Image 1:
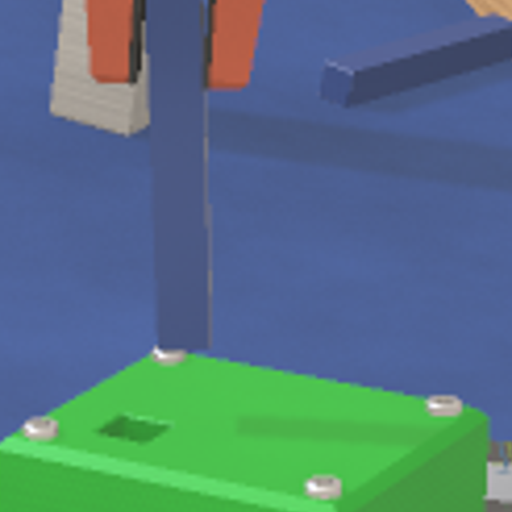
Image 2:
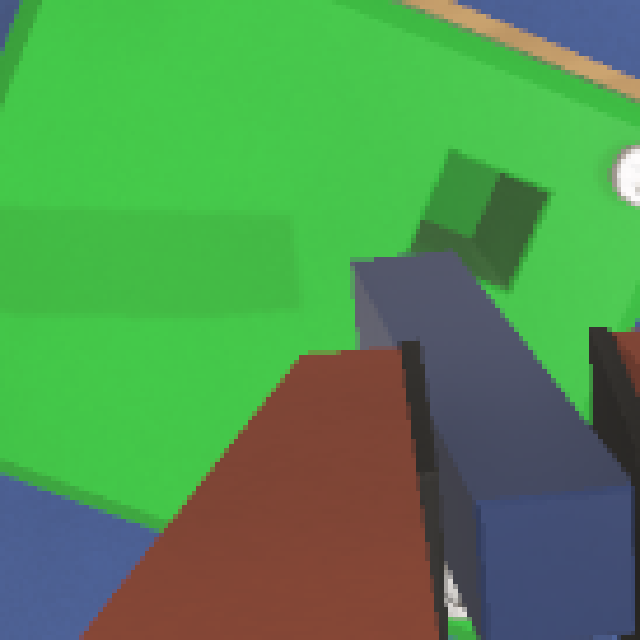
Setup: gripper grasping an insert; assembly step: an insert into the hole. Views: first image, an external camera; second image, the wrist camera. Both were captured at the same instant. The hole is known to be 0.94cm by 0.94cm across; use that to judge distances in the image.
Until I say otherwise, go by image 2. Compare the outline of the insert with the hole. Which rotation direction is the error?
Counterclockwise

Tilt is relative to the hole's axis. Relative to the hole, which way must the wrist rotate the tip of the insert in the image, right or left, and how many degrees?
Right, 2.8 degrees

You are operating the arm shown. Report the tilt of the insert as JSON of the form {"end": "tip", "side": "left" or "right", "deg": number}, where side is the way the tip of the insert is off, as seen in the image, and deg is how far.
{"end": "tip", "side": "left", "deg": 2.8}

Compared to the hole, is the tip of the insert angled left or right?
Left.

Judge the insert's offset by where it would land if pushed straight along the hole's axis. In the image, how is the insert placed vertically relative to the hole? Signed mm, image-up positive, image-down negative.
-4.6 mm

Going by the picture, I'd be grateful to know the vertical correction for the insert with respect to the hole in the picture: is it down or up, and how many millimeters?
Up, 4.6 mm

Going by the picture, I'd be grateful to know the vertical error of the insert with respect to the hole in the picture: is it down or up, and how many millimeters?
Down, 4.6 mm

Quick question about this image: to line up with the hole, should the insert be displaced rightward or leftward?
It should be displaced rightward.
